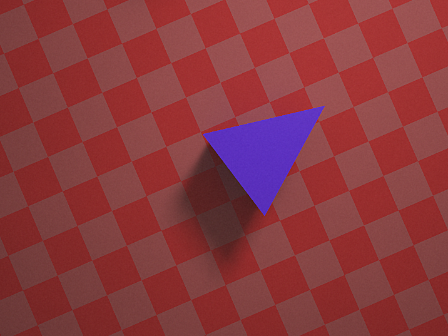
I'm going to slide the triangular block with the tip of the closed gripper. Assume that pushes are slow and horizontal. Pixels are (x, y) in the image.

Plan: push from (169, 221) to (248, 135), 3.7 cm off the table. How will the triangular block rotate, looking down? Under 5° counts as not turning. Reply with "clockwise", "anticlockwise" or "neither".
clockwise
